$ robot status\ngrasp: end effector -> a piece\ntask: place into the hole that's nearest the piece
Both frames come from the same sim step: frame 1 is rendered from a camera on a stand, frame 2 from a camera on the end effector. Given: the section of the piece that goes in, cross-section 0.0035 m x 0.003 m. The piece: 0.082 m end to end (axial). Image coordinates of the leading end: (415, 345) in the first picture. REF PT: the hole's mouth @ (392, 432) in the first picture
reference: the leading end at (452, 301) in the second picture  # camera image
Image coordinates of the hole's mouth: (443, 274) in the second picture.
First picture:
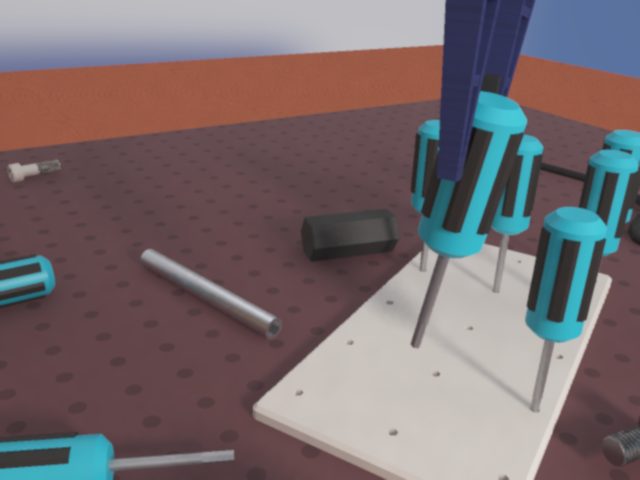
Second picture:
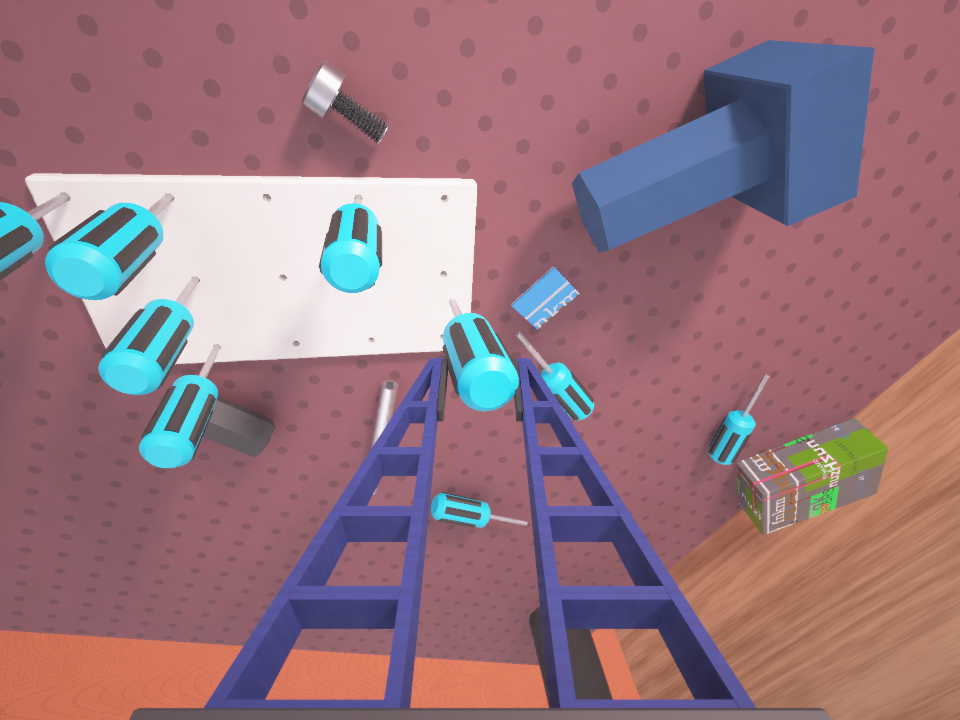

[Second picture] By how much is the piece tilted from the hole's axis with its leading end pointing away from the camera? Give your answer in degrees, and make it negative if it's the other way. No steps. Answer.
9

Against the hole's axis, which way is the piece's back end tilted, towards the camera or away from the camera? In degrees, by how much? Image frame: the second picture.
towards, 9 deg

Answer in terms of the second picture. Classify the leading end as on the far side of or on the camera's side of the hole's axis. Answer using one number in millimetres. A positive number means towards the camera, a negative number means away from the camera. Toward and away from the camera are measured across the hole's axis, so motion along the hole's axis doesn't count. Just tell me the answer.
4.4

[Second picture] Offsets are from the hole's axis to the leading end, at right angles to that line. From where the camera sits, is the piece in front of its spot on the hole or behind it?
in front

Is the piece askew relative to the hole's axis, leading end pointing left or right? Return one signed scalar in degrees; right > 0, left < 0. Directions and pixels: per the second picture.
-3

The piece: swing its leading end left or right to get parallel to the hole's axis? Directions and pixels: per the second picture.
right

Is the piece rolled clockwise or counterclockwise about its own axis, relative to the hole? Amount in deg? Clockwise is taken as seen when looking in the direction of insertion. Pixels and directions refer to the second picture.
Unclear from this view: somewhere between 25 deg clockwise and 10 deg counterclockwise. I'd look again from closer, or from another side.

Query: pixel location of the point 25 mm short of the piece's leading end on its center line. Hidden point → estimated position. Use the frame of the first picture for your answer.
(435, 282)

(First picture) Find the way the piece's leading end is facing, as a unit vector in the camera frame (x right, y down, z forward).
[-0.18, 0.84, 0.51]

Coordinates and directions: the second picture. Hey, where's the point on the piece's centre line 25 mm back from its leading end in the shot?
(461, 321)

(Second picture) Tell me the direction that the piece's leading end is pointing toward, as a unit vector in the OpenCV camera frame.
[-0.19, -0.43, 0.88]

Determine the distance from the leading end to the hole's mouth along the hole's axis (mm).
37.5 mm

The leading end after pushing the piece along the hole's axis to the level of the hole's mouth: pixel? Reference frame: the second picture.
(443, 266)

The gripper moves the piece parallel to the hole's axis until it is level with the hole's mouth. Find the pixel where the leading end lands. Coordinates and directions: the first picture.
(404, 436)

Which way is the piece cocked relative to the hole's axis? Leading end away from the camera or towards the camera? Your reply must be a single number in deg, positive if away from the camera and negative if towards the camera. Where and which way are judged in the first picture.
4

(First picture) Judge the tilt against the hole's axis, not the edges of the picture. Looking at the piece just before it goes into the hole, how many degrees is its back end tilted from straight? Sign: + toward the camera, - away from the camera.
+4°
